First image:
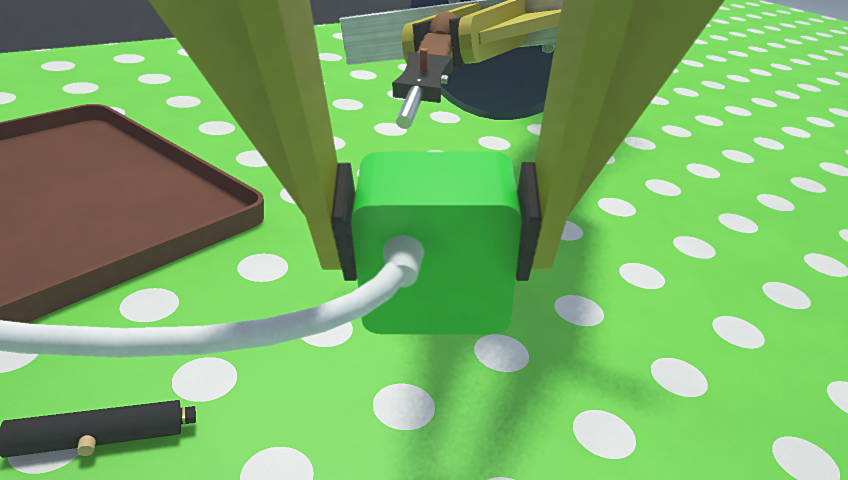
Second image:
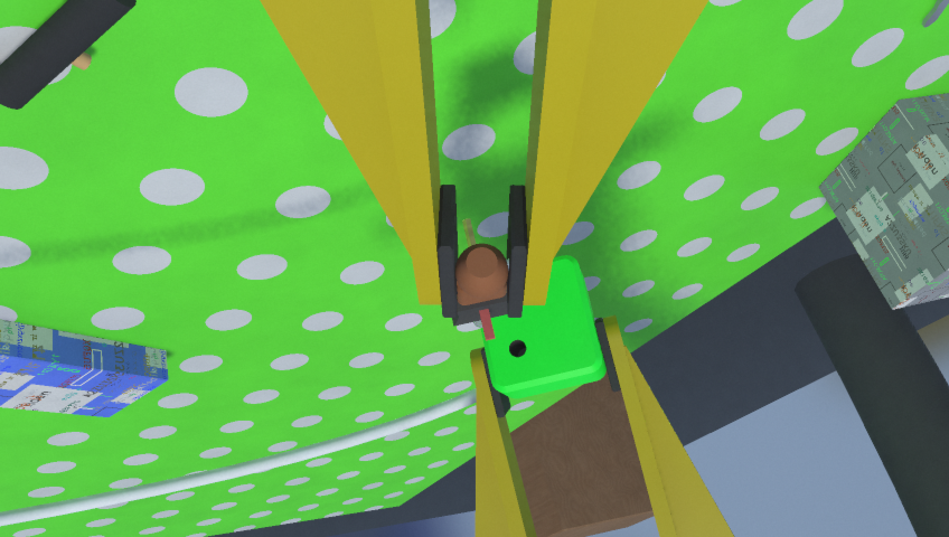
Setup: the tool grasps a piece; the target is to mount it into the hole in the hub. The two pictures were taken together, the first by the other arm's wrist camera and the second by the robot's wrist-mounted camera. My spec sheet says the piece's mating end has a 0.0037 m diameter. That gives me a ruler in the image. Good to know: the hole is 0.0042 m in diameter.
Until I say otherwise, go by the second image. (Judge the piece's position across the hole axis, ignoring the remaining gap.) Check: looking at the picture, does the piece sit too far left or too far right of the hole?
Too far left
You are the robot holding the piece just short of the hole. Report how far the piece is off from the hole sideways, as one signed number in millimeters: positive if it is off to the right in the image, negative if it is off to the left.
-2.1 mm
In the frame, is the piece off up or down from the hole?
up
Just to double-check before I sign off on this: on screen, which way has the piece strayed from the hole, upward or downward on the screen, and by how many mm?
Upward, 1.5 mm
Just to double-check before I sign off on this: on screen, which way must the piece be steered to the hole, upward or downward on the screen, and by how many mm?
Downward, 1.5 mm
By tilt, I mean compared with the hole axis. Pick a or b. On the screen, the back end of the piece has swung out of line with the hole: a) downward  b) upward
a
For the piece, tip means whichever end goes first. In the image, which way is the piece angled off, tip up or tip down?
Tip up
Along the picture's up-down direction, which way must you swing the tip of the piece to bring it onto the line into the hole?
Downward
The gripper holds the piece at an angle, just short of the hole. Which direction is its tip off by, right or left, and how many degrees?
Left, 13 degrees
